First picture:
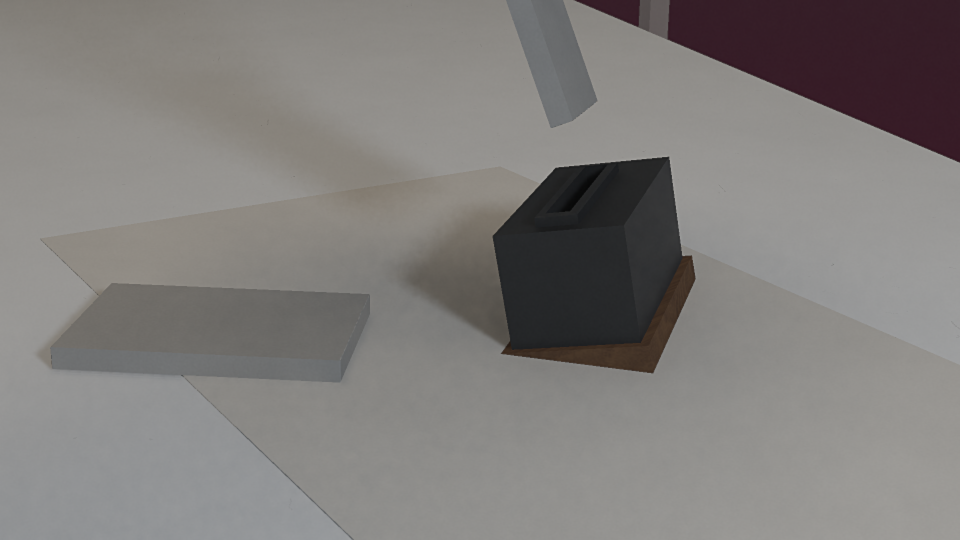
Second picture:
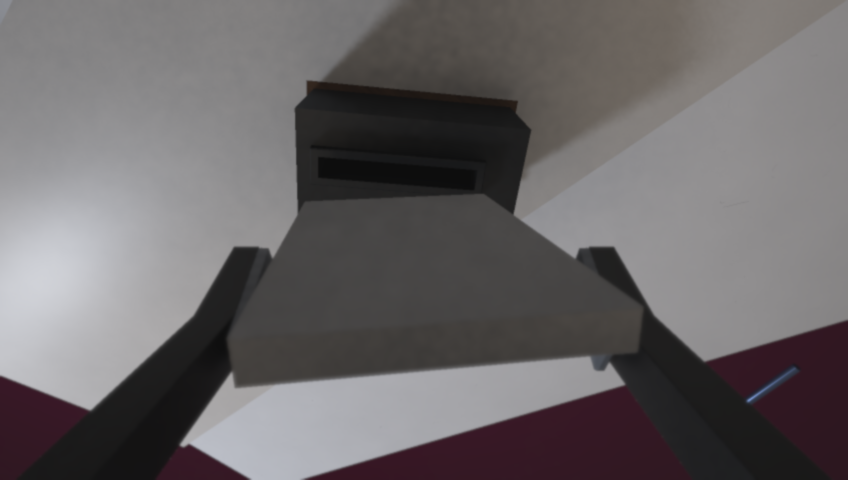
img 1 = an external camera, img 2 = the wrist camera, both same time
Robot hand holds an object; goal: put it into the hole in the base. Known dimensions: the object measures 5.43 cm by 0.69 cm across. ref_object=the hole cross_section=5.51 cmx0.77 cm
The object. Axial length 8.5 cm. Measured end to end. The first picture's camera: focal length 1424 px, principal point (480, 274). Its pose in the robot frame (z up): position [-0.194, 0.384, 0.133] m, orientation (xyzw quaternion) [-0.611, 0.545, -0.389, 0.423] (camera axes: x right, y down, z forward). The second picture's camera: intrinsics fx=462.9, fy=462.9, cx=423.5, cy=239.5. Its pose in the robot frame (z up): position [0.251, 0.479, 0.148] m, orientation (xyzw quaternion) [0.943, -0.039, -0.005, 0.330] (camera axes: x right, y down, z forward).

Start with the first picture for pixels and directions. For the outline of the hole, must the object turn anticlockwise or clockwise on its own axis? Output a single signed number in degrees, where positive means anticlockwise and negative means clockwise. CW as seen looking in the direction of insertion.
-6

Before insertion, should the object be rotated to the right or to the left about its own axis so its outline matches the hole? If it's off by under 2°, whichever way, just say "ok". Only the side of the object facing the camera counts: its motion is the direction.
left

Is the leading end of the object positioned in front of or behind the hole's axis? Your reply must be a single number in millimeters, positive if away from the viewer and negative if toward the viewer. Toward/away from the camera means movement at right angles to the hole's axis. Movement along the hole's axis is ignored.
-1

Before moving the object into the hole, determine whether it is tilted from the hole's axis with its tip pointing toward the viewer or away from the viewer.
toward

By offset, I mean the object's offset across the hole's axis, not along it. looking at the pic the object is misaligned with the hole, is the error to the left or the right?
to the right

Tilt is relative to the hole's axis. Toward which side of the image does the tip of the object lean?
Right

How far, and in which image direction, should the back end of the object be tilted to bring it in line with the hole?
11° to the right
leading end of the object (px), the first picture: (575, 114)
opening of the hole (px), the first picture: (578, 187)
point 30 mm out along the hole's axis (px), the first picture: (564, 94)
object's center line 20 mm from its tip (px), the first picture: (554, 52)
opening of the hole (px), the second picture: (398, 174)
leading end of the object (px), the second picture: (396, 208)
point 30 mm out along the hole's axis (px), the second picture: (396, 209)
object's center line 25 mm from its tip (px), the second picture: (404, 229)
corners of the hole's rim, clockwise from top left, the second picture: (318, 156), (477, 170), (474, 190), (318, 177)
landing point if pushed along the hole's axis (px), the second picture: (397, 181)
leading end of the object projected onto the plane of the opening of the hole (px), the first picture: (586, 186)

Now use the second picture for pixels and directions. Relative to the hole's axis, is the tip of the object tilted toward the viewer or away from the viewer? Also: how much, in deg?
away, 12°

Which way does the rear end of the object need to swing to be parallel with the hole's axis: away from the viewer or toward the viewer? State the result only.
away
